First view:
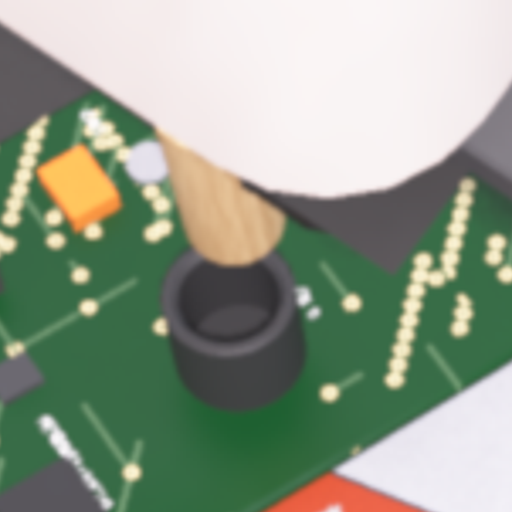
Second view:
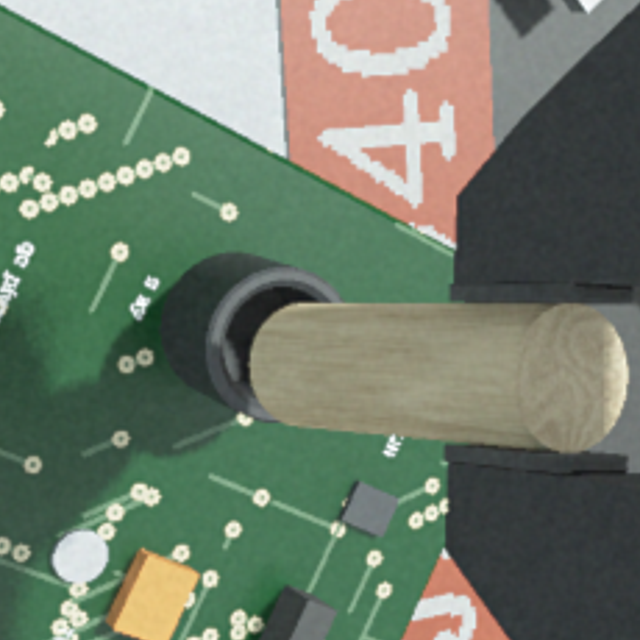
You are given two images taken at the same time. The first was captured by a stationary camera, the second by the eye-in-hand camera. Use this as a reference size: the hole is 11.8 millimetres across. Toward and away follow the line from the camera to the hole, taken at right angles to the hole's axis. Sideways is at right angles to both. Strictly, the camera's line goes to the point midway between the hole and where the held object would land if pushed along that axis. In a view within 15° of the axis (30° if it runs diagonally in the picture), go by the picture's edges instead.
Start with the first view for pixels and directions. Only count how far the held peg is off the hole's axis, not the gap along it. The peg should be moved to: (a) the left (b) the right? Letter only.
a
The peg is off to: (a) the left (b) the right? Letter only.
b
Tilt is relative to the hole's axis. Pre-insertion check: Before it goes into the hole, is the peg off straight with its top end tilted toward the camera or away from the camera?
Its top end is tilted 12° toward the camera.
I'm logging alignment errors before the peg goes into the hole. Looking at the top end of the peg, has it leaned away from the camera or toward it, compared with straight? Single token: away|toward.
toward
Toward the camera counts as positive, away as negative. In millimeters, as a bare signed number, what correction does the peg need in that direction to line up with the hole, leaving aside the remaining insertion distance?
2.1
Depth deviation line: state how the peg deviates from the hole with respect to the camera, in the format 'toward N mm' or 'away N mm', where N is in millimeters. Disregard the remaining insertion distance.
away 2.1 mm
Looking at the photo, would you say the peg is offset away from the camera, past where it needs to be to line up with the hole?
Yes
